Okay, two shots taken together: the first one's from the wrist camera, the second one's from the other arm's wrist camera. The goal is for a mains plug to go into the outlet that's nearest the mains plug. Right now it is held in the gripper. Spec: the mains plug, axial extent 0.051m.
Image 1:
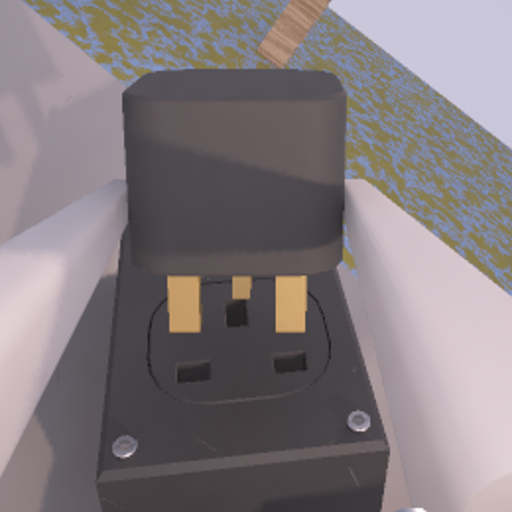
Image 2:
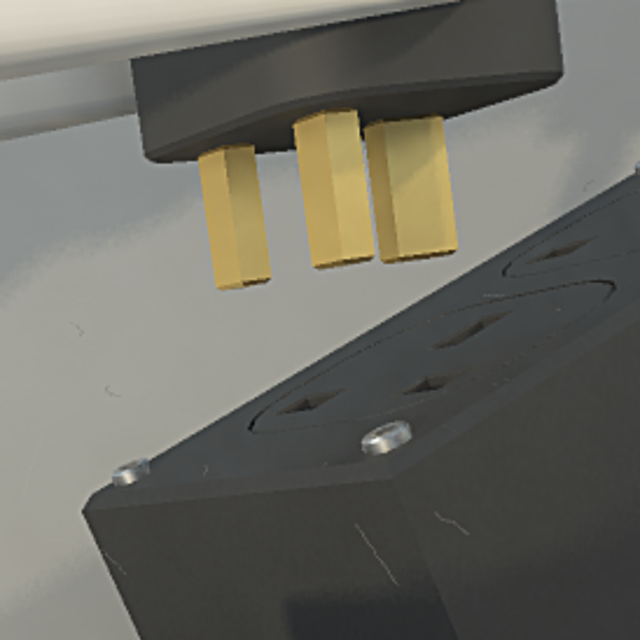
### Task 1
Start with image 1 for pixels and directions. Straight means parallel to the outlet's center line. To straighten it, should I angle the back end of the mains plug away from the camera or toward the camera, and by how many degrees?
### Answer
Toward the camera, 17.5 degrees
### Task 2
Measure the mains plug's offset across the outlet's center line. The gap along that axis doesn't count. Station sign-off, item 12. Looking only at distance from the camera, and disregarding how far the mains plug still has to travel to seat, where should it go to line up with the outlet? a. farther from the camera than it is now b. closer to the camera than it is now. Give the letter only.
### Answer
a
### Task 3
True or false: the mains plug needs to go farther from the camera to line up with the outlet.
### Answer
True
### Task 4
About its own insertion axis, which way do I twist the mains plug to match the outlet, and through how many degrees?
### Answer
Counterclockwise, through 7.2 degrees.
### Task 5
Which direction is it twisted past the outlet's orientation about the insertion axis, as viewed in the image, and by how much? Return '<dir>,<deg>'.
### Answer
clockwise,7.2
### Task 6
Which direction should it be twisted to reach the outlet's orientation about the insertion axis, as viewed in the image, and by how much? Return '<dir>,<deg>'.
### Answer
counterclockwise,7.2
